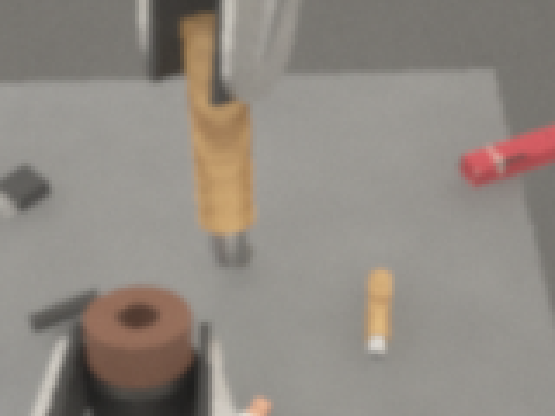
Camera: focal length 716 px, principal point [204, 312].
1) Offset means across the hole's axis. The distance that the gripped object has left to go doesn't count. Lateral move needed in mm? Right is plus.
-21 mm
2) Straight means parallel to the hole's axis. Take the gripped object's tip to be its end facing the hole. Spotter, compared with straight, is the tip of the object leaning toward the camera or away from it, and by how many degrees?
Toward the camera, 3°
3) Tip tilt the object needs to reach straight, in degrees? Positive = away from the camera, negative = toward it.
+3°
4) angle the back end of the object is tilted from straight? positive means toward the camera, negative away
-3°
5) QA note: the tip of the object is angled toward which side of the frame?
Right
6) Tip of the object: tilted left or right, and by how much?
Right by 4°
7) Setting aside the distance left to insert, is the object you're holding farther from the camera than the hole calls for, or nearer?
Farther
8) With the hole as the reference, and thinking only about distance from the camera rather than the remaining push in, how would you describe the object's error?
Further from the camera than the target
